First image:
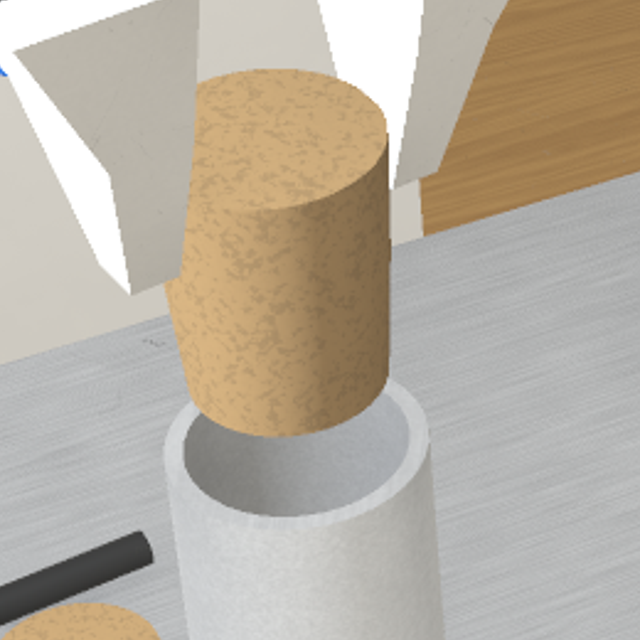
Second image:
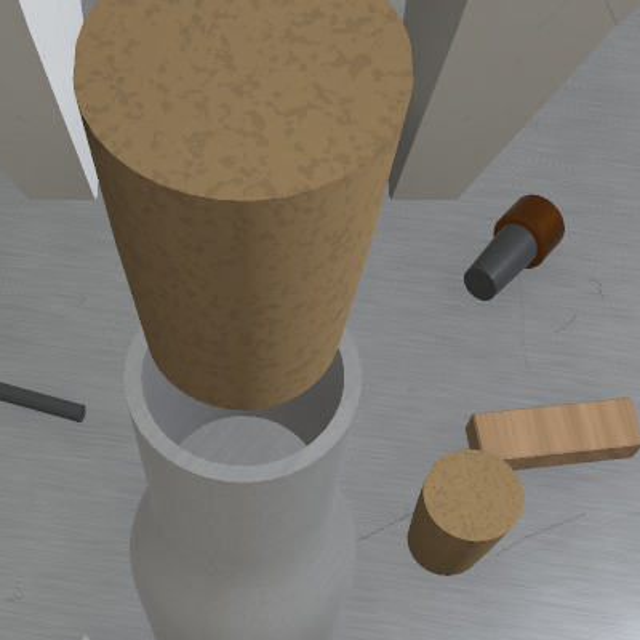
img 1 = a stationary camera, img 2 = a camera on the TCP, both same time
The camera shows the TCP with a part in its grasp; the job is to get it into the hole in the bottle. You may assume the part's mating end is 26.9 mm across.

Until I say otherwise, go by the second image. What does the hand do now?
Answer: It's lined up and straight, so slide it straight in.
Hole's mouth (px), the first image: (296, 442)
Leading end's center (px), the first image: (288, 372)
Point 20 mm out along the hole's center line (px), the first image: (283, 314)
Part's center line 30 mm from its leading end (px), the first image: (266, 170)
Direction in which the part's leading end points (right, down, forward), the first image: [-0.02, 0.79, 0.61]
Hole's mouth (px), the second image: (242, 374)
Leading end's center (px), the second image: (243, 323)
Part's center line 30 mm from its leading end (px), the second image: (243, 111)
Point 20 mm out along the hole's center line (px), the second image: (242, 273)
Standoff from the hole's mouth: 11 mm
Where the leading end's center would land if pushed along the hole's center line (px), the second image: (243, 374)
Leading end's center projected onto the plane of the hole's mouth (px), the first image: (296, 442)
